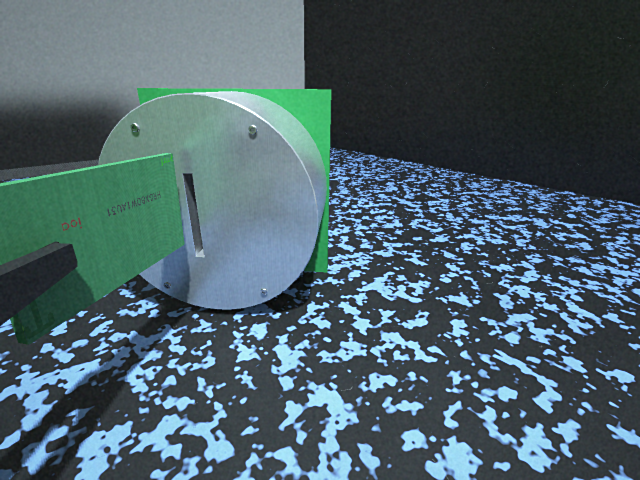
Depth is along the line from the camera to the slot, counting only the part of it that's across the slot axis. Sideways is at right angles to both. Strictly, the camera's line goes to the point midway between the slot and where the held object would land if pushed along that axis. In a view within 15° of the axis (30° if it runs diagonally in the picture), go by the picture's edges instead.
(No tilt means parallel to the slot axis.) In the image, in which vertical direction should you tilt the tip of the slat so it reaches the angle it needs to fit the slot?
Up

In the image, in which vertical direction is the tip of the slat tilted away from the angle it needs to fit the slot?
Down

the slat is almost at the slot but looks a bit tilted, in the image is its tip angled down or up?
its tip is angled down.

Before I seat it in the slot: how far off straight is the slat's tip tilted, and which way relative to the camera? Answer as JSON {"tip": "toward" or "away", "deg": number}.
{"tip": "toward", "deg": 3}

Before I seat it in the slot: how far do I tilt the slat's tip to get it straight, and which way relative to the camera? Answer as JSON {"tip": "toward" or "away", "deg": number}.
{"tip": "away", "deg": 3}

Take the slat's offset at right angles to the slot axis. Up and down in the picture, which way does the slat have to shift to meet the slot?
Down

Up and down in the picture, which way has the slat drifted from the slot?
Up
